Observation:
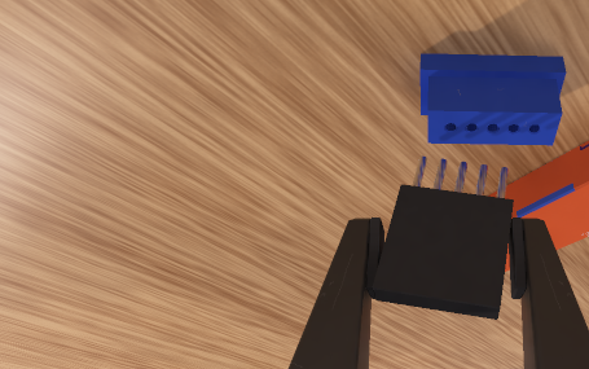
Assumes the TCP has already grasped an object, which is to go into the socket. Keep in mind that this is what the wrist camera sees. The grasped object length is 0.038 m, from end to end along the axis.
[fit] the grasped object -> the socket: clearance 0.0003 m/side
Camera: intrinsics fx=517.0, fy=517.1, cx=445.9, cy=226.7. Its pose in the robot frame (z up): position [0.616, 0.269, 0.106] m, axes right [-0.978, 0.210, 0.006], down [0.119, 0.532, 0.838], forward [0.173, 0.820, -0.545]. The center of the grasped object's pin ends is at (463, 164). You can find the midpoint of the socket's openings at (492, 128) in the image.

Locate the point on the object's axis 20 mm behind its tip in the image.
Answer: (450, 231)

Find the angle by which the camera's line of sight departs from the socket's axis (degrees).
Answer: 46

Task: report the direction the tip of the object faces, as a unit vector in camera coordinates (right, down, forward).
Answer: [0.17, -0.83, 0.54]

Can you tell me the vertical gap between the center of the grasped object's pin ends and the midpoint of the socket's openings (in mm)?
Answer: 5.2

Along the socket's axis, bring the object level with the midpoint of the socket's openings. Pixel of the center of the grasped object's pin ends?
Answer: (463, 148)

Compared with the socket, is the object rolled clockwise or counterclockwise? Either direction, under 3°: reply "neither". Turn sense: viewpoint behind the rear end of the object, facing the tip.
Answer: neither

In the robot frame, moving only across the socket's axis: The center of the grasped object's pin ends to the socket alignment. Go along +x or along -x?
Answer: -x

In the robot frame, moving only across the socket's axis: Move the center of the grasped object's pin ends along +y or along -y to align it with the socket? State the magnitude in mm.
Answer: 5.3 mm -y

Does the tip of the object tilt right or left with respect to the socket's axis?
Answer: Right

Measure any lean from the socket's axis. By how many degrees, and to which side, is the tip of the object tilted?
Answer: 10° to the right

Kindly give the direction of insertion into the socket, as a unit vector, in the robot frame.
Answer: [0.00, 0.00, -1.00]

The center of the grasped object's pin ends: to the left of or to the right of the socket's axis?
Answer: Left

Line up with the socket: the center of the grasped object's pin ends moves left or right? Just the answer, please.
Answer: Right

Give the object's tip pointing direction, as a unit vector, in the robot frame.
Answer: [-0.17, 0.04, -0.98]

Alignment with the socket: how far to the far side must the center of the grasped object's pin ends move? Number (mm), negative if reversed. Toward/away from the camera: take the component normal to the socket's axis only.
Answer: -6.3

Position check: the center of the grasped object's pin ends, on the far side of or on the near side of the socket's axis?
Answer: Far side
